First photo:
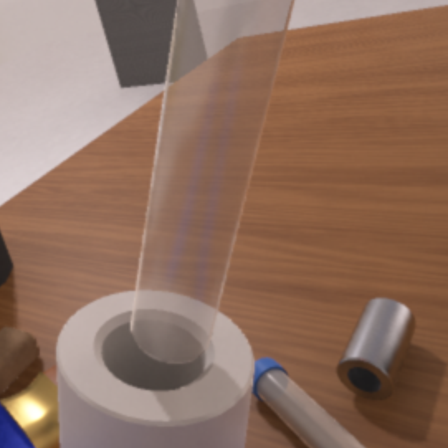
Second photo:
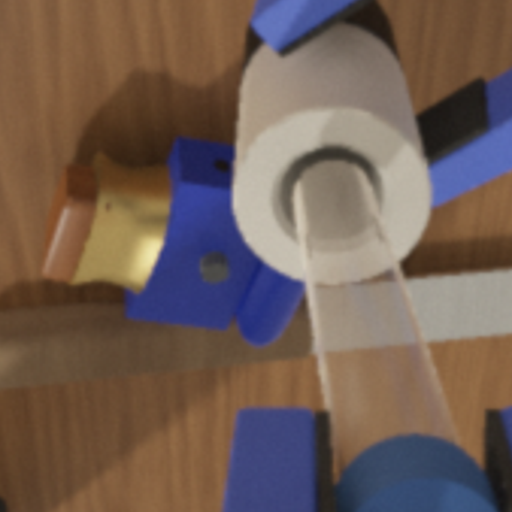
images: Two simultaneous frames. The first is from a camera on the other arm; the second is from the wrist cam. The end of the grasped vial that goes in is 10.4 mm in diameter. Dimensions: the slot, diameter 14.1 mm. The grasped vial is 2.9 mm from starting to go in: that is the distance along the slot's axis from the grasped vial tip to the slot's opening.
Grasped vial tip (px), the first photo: x=169, y=335
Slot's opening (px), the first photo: x=153, y=346
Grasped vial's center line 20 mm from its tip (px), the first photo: x=193, y=211
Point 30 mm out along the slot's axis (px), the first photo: x=162, y=139
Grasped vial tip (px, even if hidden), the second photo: x=332, y=195
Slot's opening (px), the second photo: x=332, y=199
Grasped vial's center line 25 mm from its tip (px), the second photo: x=356, y=292
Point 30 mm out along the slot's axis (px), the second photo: x=345, y=354
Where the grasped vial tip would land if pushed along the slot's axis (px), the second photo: x=331, y=183
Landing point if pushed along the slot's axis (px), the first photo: x=168, y=352
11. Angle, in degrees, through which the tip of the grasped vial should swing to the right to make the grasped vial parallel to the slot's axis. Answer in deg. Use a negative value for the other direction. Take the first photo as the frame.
5
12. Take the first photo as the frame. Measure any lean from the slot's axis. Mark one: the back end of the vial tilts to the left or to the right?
right
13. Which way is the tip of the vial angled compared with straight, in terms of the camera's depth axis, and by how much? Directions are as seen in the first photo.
Away from the camera, 7°
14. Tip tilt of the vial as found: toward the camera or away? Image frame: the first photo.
As found, the tip is tilted 7° away from the camera.
